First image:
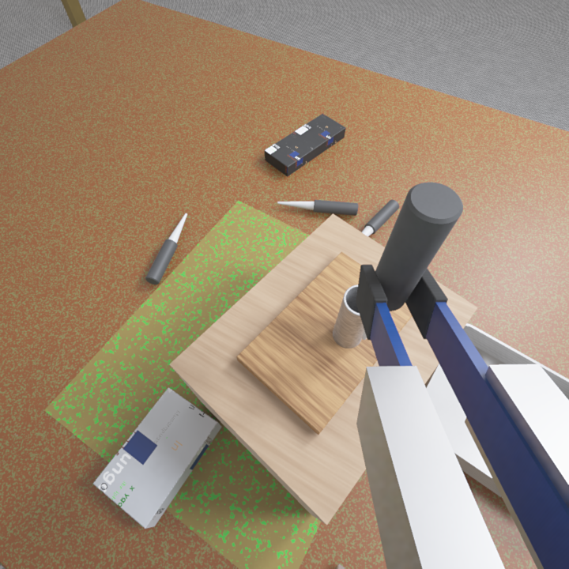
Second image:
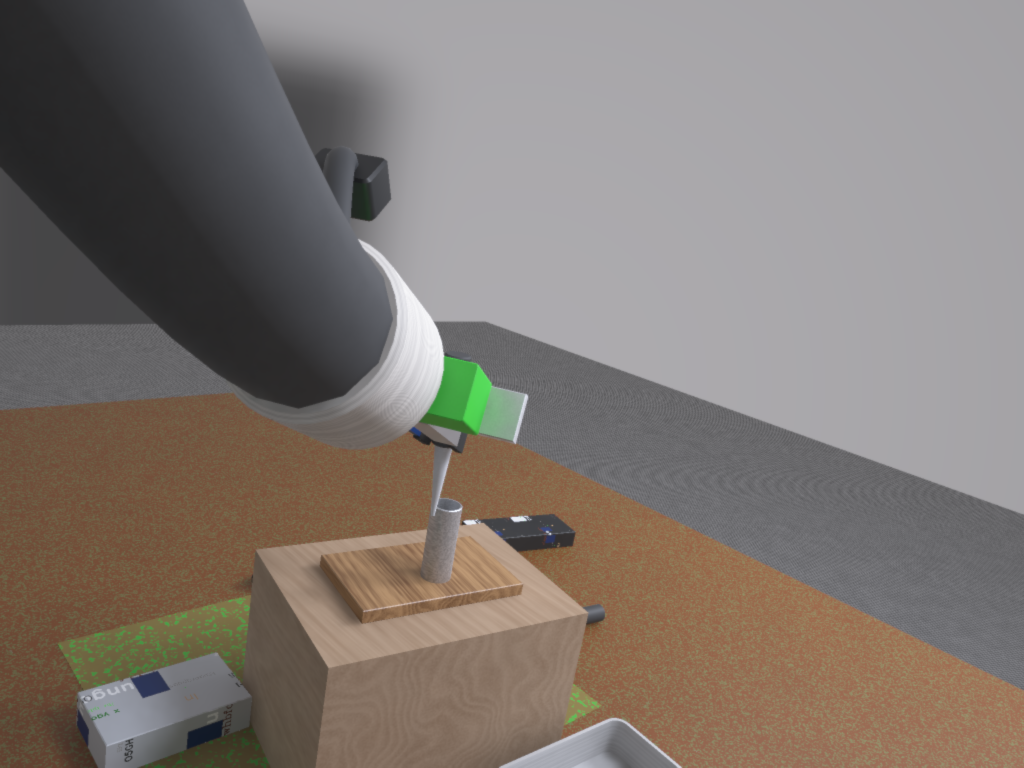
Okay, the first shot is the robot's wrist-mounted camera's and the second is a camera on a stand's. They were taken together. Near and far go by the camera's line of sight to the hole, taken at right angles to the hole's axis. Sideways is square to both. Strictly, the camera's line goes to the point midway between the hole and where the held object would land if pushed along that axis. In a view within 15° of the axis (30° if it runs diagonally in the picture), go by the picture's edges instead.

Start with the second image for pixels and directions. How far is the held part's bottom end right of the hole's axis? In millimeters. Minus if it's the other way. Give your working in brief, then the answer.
Tip at [432, 515], hole at [447, 504]
Gap along the axis ≈ 1.1 mm
Pushed straight in, it lands at [432, 516]
Its miss has a component of 12.5 px left
Scale that way ≈ 1.53 px/mm
Offset = 12.5 / 1.53 = 8.2 mm
Answer: -8.2
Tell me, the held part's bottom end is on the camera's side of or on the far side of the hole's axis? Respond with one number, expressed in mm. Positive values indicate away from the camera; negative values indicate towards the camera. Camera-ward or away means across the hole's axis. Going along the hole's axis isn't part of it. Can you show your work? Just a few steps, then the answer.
The second image: tip at [432, 515], hole at [447, 504]
The first image: tip at [364, 337], hole at [361, 299]
Let g be the gap along the axis, d the offset away from the second image's camera, and s the offset to the right in the second image
s ≈ -8.2 mm
In the second image it looks -8.3 mm out along the axis: 0.92 g + 0.4 d = -8.3
In the first image it looks 9.1 mm across the axis (right is positive): -0.66 d + 0.75 s = 9.1
Solving: g = 1.0 mm, d = -23.1 mm
Answer: -23.1
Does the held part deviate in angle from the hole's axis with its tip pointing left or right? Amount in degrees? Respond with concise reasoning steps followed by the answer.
Tip at [432, 515]
50 mm back along its center line: [444, 442]
If it were straight, that would be at [444, 442]
The difference has a component of 0.0 px right
At about 1.6 px/mm, that's 0.0 / 1.6 = 0.0 mm
Its upper end leans asin(0.0 / 50) = 0° that way
Answer: 0°
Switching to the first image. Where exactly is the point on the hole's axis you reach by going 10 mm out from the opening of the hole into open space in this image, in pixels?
[364, 291]
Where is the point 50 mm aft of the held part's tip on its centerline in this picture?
[386, 294]
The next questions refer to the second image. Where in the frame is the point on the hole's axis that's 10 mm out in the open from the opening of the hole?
[449, 490]
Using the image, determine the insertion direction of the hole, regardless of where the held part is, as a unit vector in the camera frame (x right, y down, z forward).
[-0.17, 0.95, 0.25]
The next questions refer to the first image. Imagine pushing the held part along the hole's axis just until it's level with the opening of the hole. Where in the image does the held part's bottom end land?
[363, 338]
